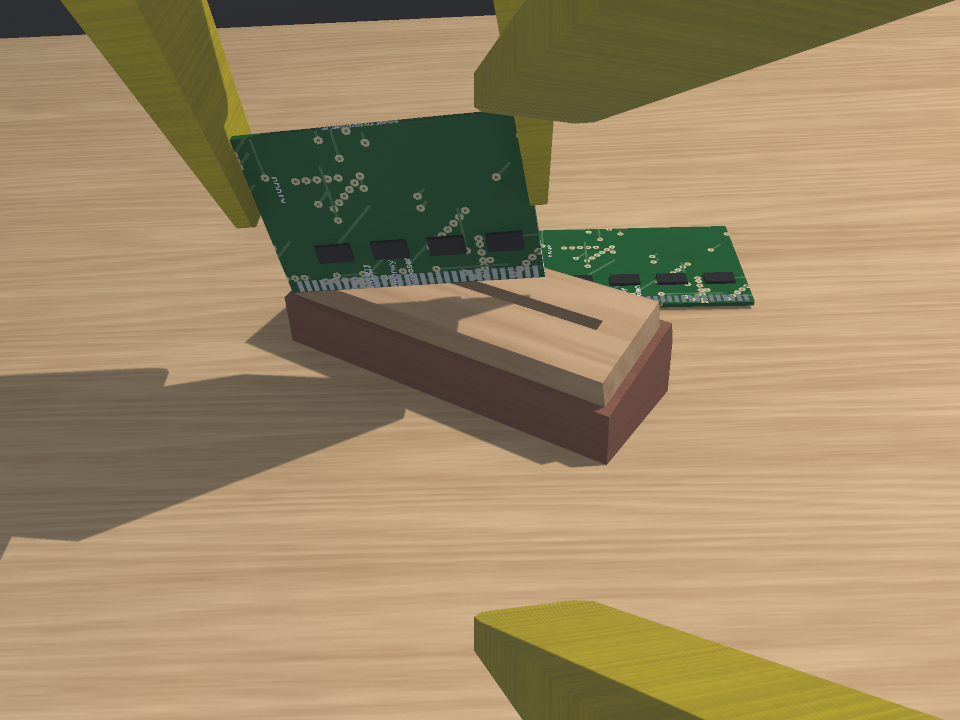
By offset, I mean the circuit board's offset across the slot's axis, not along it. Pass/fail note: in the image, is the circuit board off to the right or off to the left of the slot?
Off to the left
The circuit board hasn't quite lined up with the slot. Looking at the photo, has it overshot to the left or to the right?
It has overshot to the left.
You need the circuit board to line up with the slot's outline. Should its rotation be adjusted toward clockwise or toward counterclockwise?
It should be adjusted toward clockwise.
